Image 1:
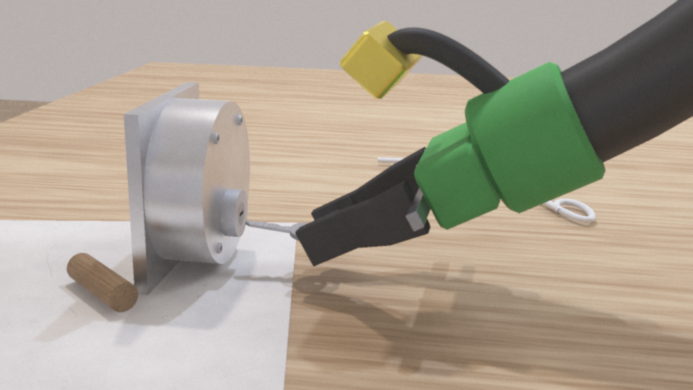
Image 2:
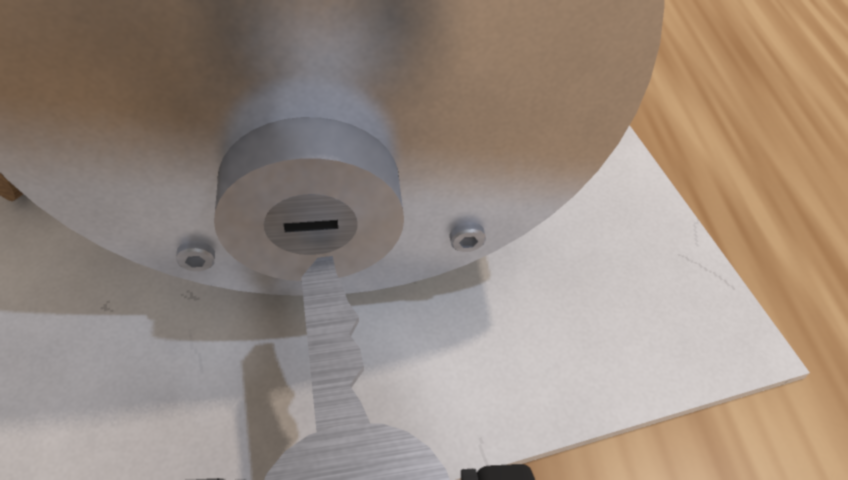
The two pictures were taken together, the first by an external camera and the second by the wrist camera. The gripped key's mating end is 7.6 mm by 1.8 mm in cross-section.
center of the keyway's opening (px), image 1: (241, 213)
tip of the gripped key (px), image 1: (245, 222)
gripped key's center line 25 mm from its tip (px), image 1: (288, 229)
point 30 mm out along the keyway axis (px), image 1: (292, 217)
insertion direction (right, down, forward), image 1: [-0.99, -0.07, 0.15]
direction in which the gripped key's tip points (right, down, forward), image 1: [-0.99, -0.16, 0.05]
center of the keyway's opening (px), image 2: (311, 225)
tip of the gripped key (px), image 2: (325, 259)
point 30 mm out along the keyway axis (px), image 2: (315, 415)
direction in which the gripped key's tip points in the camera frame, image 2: [-0.17, -0.84, 0.52]
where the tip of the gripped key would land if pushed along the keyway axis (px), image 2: (325, 249)
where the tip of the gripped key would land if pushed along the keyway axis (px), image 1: (242, 222)

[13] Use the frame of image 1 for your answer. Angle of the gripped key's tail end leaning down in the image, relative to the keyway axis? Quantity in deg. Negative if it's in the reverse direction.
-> 5.3

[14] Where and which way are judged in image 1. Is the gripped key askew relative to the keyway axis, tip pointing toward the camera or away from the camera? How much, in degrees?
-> toward, 5.7°

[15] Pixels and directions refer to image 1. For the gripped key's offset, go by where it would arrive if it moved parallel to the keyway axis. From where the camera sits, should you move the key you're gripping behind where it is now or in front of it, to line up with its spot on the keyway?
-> In front

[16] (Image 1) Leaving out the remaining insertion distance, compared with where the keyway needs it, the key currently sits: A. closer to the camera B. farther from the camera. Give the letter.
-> B

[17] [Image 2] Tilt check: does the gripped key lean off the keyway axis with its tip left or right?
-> left

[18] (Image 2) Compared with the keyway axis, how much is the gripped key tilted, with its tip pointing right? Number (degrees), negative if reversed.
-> -4.0
